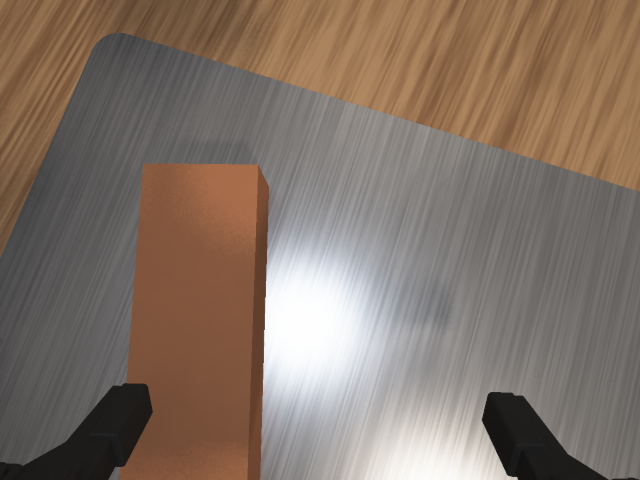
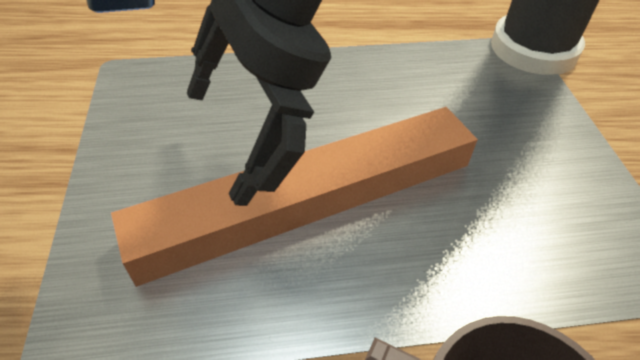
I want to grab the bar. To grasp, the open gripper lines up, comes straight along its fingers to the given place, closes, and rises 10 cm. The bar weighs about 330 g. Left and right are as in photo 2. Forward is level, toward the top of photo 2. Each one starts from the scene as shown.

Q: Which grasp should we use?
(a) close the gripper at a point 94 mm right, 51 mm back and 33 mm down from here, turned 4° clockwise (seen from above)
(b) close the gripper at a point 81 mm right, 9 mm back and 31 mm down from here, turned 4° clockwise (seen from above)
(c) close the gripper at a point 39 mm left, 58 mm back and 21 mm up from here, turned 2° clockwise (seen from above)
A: (b)

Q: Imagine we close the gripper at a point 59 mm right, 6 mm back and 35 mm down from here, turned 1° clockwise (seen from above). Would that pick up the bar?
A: Yes

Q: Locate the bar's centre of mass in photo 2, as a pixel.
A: [308, 186]

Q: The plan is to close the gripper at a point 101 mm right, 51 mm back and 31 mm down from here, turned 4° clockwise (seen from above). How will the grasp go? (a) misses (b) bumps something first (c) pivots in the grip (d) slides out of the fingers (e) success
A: b

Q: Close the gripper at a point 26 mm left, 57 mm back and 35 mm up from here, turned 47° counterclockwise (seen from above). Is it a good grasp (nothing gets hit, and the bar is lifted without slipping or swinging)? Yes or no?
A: No

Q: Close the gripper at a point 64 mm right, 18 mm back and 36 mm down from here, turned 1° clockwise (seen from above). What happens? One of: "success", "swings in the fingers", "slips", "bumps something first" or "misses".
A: success

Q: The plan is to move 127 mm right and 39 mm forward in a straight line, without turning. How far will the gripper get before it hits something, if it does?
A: All the way

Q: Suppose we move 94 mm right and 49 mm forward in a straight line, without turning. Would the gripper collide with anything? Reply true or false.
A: false

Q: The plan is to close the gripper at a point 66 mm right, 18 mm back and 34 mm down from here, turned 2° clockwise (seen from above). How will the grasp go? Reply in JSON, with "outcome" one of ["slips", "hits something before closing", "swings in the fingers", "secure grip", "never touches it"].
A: {"outcome": "secure grip"}

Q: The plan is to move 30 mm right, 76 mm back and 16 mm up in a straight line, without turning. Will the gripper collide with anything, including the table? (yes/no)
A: no
